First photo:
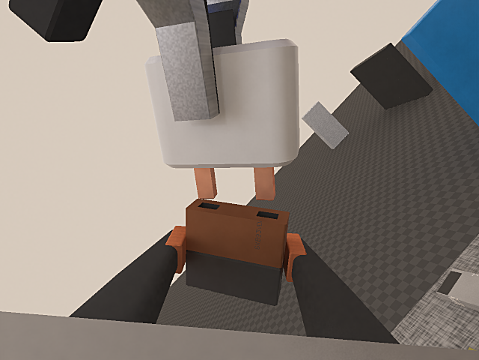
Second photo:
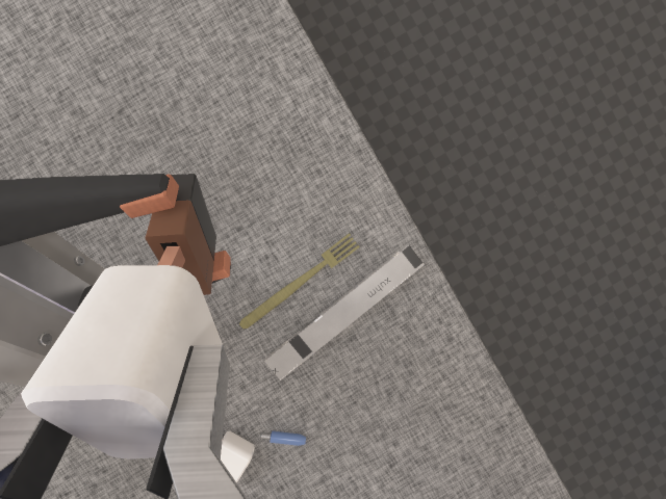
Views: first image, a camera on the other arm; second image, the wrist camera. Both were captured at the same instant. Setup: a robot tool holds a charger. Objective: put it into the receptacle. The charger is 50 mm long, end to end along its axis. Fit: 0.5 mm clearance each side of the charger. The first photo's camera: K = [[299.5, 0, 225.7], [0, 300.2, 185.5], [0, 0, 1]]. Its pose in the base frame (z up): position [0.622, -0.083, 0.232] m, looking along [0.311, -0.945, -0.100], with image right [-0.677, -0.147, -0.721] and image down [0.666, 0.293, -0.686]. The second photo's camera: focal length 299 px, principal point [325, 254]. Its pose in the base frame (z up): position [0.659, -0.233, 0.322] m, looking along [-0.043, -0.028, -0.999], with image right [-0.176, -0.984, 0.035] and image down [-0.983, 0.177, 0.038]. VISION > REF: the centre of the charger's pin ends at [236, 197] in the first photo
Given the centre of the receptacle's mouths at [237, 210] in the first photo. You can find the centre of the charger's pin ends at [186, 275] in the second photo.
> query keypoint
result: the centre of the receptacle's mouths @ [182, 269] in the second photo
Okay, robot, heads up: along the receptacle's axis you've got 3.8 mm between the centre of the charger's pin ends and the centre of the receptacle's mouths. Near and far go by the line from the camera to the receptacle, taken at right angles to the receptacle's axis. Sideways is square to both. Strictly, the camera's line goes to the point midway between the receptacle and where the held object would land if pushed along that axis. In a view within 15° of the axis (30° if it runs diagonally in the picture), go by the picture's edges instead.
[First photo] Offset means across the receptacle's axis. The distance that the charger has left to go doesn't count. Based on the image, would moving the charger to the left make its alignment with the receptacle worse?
Yes

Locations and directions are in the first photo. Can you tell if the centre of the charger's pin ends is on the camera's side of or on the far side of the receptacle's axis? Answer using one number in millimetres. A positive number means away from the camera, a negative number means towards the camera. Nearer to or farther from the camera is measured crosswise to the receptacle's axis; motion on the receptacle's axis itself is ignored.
2.5

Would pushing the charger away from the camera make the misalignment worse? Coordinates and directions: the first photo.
Yes

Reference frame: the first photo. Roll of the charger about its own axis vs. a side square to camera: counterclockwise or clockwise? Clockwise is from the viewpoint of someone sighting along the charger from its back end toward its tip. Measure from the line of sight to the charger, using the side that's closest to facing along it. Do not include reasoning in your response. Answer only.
clockwise

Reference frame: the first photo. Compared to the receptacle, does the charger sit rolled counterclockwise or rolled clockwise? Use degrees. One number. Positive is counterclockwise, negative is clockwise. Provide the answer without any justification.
0

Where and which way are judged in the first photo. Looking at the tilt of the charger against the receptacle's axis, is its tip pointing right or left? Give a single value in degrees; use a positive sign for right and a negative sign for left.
8

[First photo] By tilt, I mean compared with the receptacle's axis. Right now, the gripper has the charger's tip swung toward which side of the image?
Right

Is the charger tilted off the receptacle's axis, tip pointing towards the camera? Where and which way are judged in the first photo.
no
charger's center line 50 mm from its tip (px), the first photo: [220, 49]
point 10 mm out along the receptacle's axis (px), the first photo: [239, 184]
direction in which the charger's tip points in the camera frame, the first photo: [0.11, 0.92, 0.37]
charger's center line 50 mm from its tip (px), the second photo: [124, 434]
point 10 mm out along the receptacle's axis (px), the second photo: [178, 292]
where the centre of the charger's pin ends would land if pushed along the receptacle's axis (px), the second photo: [187, 266]
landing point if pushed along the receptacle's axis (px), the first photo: [235, 207]

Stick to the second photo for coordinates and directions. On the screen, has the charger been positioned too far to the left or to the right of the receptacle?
It has been positioned too far to the right.

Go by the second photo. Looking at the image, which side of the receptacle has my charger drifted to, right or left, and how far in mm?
Right, 1.6 mm

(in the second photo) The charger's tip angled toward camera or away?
away

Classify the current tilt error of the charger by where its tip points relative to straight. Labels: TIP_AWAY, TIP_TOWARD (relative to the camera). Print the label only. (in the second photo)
TIP_AWAY

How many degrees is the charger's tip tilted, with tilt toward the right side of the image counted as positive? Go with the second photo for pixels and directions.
9°

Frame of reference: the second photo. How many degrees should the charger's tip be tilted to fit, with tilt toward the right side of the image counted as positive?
-9°
